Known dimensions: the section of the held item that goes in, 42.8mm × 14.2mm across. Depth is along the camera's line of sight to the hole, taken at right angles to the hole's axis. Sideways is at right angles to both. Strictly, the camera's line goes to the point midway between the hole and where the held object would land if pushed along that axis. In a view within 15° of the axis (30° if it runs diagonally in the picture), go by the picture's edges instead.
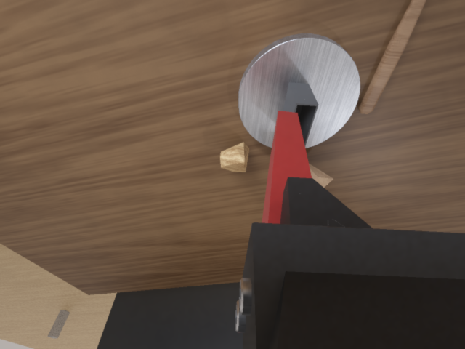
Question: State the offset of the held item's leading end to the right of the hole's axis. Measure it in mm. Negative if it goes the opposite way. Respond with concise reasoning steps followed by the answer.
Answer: Tip at (282, 138), hole at (300, 129)
Gap along the axis ≈ 13.7 mm
Pushed straight in, it lands at (280, 129)
Its miss has a component of 18.7 px to the left
Scale that way ≈ 1.26 px/mm
Offset = 18.7 / 1.26 = 14.8 mm
So: -14.8
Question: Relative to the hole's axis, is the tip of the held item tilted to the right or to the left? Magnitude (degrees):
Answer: 3° right
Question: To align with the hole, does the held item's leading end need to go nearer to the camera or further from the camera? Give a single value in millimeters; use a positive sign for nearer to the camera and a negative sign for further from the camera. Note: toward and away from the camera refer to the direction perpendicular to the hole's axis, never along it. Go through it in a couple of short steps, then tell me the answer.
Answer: Tip at (282, 138), hole at (300, 129)
Gap along the axis ≈ 13.7 mm
Pushed straight in, it lands at (280, 129)
Its miss has a component of 6.0 px nearer to the camera
Scale that way ≈ 1.01 px/mm
Offset = 6.0 / 1.01 = 5.9 mm
So: -5.9
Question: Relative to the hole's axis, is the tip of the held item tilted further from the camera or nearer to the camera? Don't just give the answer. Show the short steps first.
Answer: If it were straight, the held item would be seen about 36° from end-on
It's seen about 18° from end-on
Its rear end leans 36 - 18 = 18° nearer to the camera, so its tip points further from the camera
So: Further
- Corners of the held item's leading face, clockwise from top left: (278, 111), (296, 113), (286, 163), (270, 161)
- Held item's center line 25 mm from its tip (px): (282, 150)
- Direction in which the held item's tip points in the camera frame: [0.17, -0.45, 0.88]
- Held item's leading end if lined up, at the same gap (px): (303, 139)
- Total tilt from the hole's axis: 19°
